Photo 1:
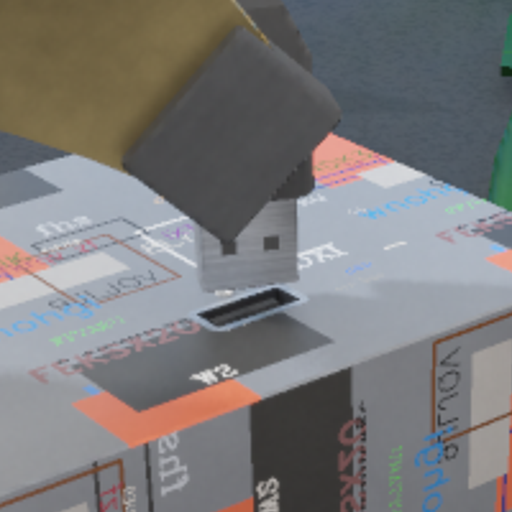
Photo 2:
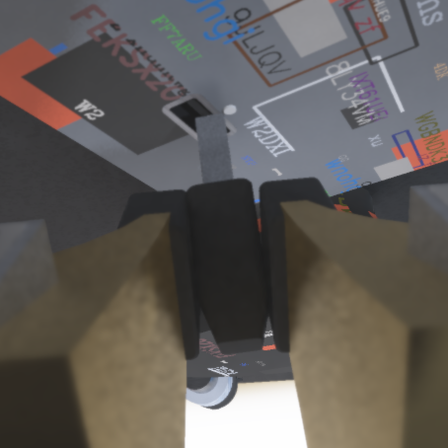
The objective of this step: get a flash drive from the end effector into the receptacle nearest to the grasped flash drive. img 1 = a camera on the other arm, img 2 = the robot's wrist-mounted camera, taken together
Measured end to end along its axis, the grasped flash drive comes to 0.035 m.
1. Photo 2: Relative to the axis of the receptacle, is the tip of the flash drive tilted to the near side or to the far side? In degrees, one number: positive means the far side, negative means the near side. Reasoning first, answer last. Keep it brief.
If it were straight, the flash drive would be seen about 59° from end-on
It's seen about 59° from end-on
Its back end leans 59 - 59 = 0°
Answer: 0
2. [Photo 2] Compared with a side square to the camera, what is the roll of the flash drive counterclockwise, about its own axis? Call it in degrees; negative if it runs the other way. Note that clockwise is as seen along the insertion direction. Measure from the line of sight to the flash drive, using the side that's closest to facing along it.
+2
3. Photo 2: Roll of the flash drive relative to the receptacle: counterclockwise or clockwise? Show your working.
Across its tip, its midline runs from (199, 136) to (226, 132)
Matched to the receptacle, that would run from (201, 139) to (225, 129)
So it's rolled about 23° clockwise
Answer: Clockwise
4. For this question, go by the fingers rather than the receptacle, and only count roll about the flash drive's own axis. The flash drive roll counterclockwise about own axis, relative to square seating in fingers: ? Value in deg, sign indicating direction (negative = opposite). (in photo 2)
+3
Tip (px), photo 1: (247, 281)
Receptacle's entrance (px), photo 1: (248, 307)
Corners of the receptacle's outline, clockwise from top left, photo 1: (195, 314), (277, 286), (301, 299), (218, 328)
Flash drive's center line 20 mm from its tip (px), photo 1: (241, 125)
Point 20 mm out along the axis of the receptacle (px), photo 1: (242, 152)
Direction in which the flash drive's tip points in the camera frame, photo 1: [0.02, 0.85, 0.53]
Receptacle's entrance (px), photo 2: (201, 120)
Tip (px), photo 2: (213, 134)
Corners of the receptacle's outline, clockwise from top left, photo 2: (167, 108), (195, 96), (231, 131), (206, 141)
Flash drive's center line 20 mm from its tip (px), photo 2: (228, 250)
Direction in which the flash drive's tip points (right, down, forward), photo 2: [-0.10, -0.94, 0.34]
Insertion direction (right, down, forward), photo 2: [-0.11, -0.94, 0.34]
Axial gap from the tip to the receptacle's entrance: 2.7 mm
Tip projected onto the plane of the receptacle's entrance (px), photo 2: (211, 120)
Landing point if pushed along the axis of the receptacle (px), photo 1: (248, 301)
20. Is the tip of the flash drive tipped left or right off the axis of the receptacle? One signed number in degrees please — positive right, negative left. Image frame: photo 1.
0
